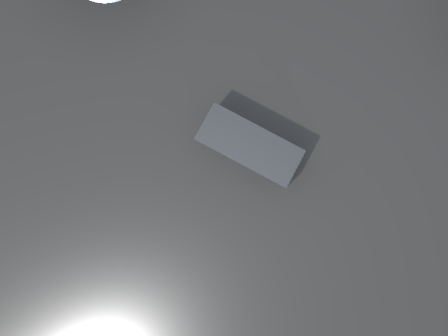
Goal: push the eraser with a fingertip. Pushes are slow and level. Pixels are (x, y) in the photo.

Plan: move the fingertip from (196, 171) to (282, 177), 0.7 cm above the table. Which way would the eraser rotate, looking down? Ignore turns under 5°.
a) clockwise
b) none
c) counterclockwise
c

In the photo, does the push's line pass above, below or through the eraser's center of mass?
Below it

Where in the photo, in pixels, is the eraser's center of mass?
(251, 145)

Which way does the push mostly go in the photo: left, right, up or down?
right
